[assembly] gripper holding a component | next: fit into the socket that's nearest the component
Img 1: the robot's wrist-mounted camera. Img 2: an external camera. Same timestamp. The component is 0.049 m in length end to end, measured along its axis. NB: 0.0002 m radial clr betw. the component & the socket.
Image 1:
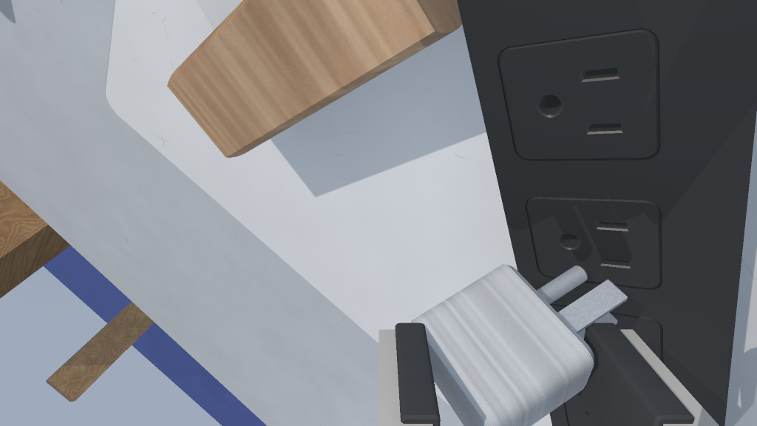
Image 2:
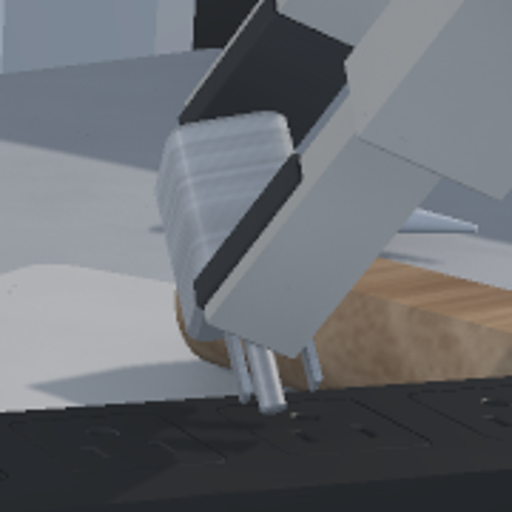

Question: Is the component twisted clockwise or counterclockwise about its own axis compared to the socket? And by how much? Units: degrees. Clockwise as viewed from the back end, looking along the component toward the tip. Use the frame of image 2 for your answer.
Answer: 18.0 degrees clockwise

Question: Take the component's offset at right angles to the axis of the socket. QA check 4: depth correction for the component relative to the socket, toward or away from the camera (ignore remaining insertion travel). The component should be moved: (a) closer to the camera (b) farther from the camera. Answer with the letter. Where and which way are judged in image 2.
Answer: b

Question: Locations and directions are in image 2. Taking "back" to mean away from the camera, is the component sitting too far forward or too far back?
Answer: too far forward

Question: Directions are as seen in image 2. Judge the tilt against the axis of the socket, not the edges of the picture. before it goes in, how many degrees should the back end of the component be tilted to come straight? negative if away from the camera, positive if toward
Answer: +31.1°

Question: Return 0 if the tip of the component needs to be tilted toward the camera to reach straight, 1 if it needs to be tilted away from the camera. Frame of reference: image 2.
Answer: 1

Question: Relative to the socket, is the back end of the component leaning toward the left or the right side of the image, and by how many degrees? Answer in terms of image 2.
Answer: Toward the left side, 16.9 degrees

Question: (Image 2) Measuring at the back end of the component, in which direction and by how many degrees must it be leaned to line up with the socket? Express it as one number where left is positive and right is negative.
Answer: -16.9°
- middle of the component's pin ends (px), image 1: (598, 287)
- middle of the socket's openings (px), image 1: (592, 243)
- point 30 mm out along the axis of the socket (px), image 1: (566, 330)
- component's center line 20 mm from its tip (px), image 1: (538, 326)
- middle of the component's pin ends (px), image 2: (278, 401)
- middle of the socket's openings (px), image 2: (321, 425)
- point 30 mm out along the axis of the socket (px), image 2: (332, 262)
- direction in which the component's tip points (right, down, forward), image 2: [0.20, 0.89, -0.41]
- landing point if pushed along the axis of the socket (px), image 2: (276, 432)
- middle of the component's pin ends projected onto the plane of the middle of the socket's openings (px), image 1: (602, 272)

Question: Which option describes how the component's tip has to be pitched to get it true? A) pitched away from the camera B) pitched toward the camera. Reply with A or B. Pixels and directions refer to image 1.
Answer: A
